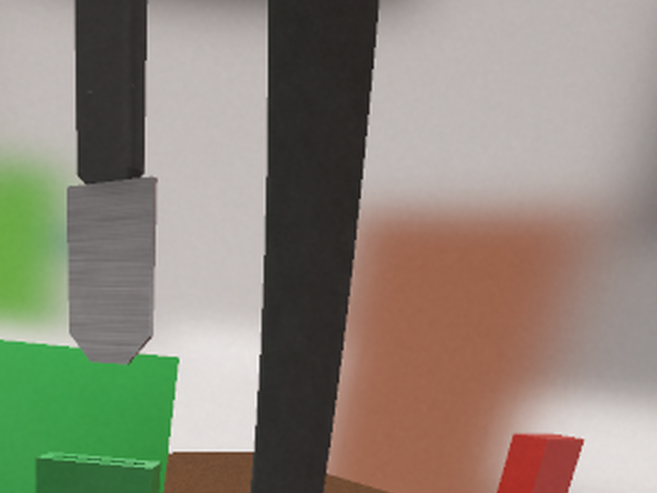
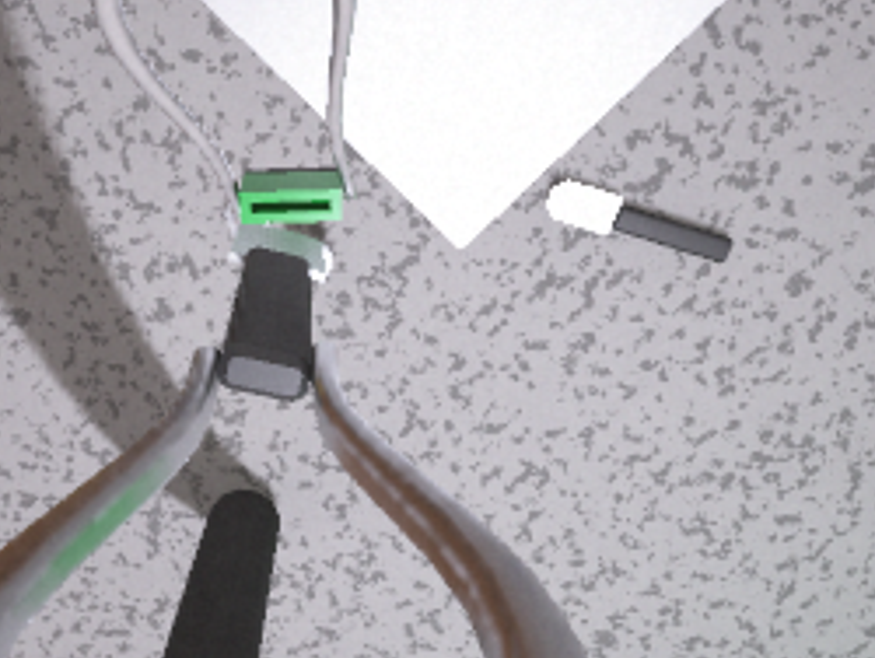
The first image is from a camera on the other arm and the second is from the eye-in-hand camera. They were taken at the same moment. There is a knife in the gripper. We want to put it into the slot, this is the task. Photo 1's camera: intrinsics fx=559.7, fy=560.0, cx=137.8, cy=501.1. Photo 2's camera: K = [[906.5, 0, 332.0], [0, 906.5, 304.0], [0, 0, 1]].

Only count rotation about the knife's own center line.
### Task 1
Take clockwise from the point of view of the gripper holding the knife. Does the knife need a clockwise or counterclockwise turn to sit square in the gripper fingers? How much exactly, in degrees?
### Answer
16° counterclockwise

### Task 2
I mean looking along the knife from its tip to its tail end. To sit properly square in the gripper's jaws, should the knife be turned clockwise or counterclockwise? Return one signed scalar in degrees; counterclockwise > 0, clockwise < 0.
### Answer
-16
